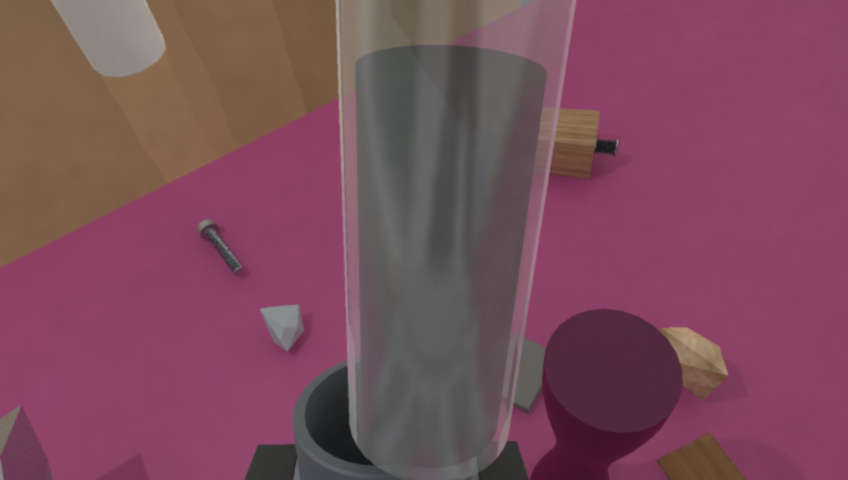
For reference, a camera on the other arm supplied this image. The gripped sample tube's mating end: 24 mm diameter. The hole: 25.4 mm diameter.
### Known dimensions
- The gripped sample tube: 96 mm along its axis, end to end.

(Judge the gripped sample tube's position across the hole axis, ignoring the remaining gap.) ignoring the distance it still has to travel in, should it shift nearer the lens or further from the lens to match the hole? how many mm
further from the lens, 7 mm
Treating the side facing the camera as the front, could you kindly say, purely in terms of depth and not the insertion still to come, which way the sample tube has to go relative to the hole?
Toward the back
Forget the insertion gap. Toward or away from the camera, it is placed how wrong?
Too much toward the camera
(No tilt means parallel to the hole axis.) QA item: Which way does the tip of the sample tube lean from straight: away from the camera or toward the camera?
The tip leans 4.5° away from the camera.
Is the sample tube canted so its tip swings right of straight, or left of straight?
Left
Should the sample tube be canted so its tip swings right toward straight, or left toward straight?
Right
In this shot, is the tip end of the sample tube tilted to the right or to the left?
It's tilted to the left.
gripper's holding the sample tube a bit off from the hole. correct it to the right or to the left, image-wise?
to the left
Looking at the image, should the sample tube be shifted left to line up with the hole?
Yes
